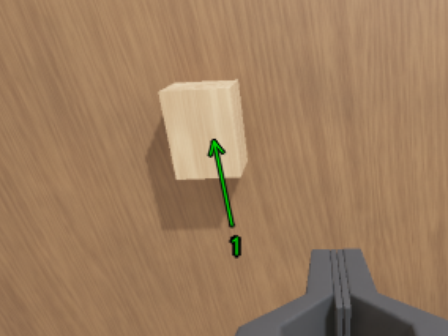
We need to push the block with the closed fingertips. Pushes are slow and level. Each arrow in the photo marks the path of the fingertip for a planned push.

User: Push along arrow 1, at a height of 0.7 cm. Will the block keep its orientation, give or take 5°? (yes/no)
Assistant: yes
